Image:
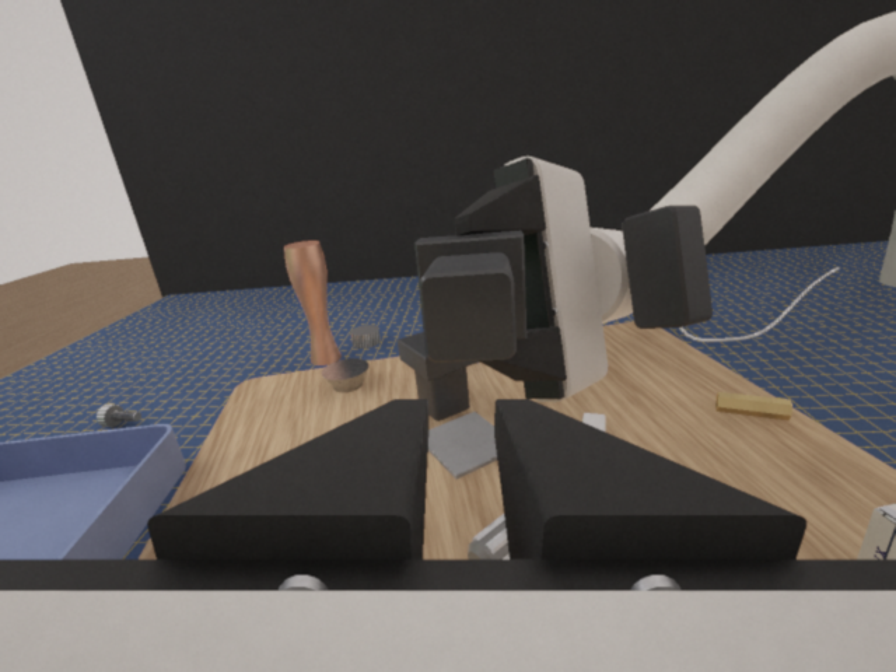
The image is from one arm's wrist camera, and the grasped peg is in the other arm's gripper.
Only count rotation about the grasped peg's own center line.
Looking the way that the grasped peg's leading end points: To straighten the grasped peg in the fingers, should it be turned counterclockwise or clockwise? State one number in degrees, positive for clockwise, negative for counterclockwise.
5

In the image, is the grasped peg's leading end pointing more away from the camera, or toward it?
toward

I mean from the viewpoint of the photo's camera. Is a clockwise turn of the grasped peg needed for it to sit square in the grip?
no
